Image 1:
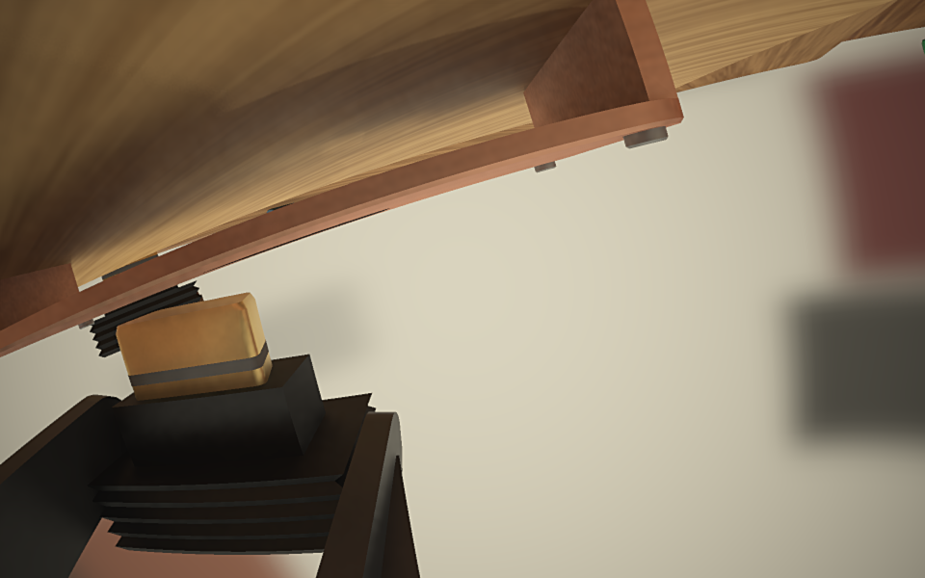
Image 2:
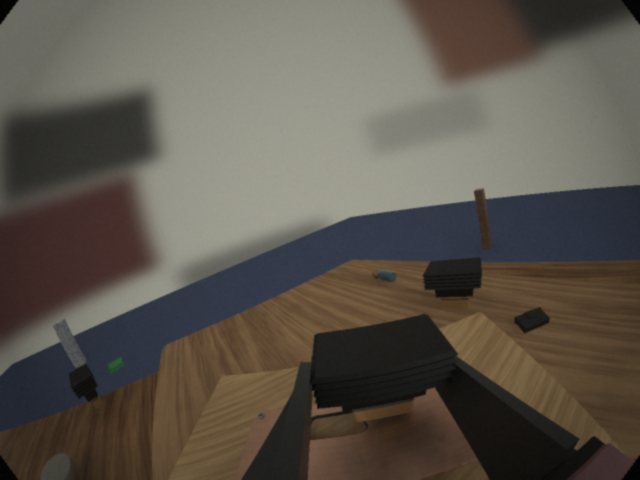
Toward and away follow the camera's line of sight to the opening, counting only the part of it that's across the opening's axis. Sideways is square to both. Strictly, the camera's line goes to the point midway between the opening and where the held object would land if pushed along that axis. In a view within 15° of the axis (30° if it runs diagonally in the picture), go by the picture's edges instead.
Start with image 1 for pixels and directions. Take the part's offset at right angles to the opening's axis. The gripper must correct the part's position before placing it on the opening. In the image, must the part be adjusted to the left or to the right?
To the right
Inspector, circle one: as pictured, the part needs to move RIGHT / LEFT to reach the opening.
Right
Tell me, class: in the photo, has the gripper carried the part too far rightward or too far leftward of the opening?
It has carried it too far leftward.
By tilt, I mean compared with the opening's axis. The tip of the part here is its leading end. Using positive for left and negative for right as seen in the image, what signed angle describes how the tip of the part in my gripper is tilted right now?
-6°
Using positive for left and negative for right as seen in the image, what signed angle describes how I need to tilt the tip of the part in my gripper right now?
6°
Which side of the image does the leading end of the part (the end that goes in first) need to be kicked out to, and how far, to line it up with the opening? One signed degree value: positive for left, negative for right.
6°
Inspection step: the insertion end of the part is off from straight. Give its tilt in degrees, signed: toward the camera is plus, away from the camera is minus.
3°
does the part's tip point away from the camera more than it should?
no
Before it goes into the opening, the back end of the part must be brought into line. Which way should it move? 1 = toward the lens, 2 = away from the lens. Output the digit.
1
